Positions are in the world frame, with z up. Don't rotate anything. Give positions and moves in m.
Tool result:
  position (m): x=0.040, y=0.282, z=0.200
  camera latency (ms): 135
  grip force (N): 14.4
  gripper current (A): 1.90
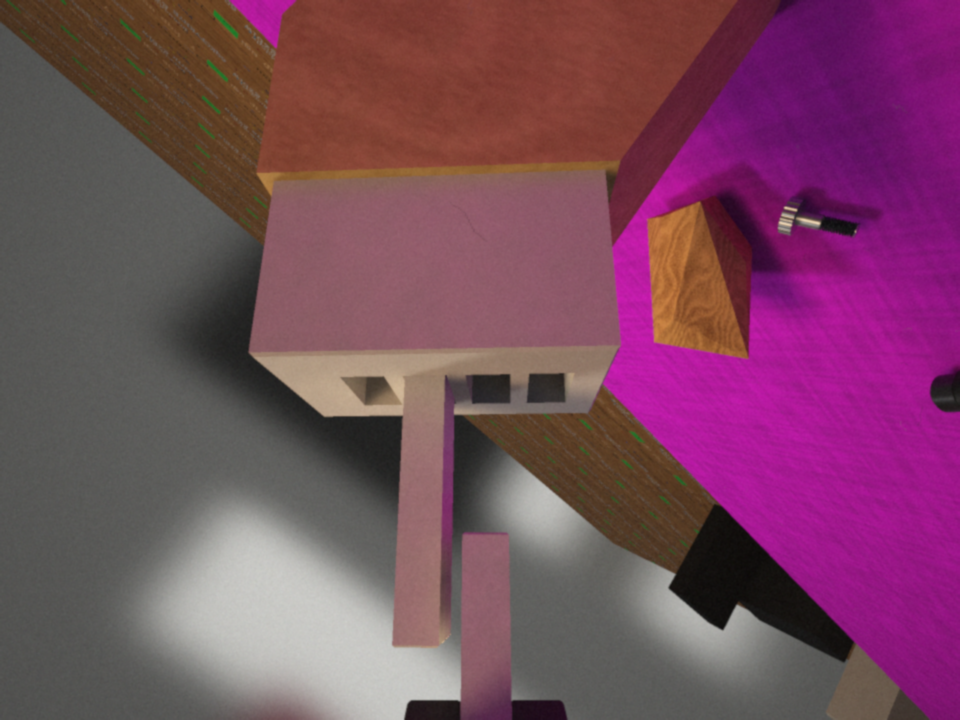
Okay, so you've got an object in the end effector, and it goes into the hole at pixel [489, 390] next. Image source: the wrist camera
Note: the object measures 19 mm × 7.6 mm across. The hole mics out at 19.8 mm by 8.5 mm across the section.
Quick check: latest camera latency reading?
135 ms
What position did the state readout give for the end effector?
x=0.040, y=0.282, z=0.200
